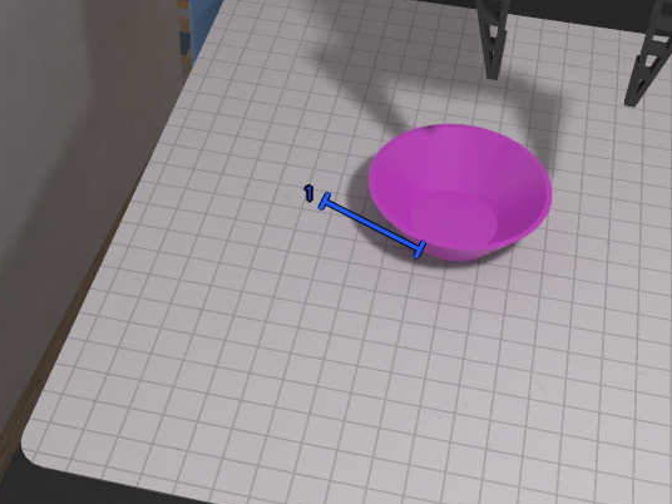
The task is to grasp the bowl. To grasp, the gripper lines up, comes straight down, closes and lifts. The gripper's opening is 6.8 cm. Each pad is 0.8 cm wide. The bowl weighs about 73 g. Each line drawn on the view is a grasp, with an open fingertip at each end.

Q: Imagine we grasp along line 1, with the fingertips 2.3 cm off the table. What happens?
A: A finger hits the bowl on the way in.
